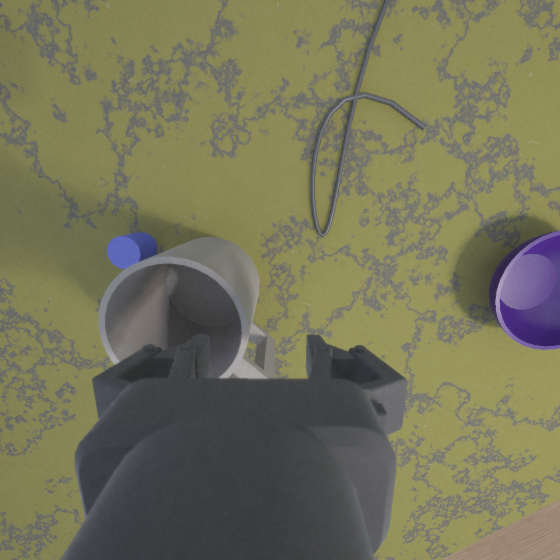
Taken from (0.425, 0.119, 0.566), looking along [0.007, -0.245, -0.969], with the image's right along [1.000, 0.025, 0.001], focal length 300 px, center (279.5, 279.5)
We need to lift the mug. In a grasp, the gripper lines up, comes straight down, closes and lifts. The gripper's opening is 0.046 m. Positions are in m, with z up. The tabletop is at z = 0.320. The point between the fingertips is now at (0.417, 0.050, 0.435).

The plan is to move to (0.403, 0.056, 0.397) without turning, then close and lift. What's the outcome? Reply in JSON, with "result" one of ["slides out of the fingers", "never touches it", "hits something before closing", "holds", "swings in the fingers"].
{"result": "holds"}
